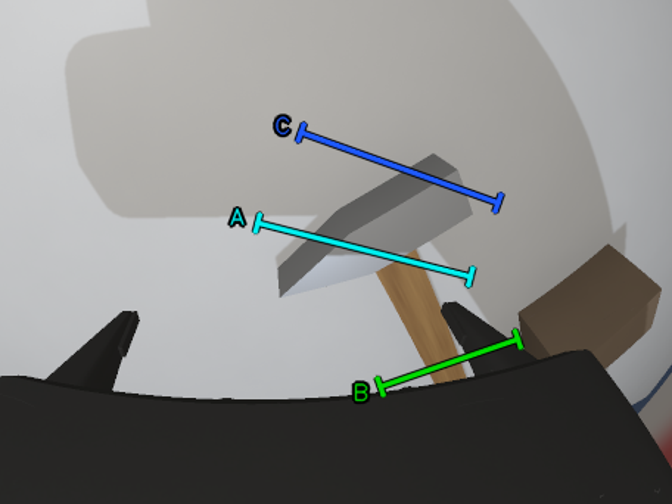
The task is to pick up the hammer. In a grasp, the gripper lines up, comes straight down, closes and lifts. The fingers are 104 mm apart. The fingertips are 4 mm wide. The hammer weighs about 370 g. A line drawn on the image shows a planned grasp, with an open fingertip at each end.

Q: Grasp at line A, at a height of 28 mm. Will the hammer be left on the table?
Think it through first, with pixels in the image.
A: Open fingertips: [257, 222] and [470, 276]
Way in: clear.
Between the pads: nothing. They close 4 mm short of it.
Answer: Yes
